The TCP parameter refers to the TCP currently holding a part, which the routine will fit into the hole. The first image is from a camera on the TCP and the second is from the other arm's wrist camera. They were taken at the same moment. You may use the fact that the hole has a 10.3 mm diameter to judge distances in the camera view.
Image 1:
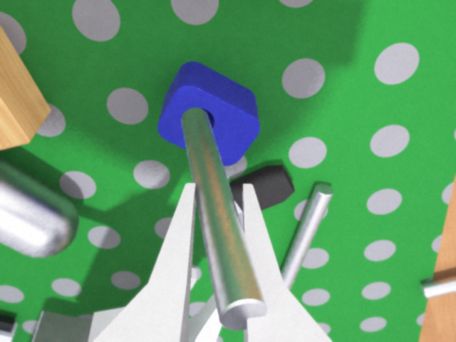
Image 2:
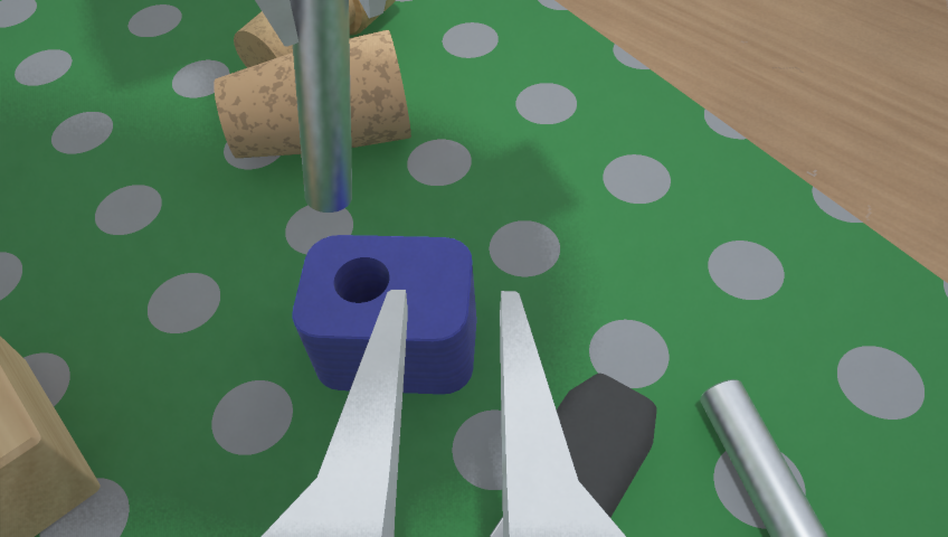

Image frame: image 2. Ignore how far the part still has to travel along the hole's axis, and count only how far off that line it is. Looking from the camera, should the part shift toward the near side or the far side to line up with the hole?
Near side

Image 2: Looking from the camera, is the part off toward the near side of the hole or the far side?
Far side

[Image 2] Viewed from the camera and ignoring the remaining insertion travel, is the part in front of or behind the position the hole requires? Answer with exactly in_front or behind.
behind

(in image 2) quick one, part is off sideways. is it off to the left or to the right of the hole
to the left

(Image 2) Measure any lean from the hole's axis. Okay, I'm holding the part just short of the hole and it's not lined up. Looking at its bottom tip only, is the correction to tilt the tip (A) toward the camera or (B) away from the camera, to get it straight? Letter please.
B

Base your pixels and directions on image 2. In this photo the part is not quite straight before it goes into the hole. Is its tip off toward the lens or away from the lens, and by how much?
Toward the lens, 2°

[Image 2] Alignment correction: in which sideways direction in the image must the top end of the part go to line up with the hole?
Left

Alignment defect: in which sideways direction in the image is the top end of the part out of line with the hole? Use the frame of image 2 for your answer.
Right

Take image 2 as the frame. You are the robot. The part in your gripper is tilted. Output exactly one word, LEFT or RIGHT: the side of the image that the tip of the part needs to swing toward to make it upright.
RIGHT
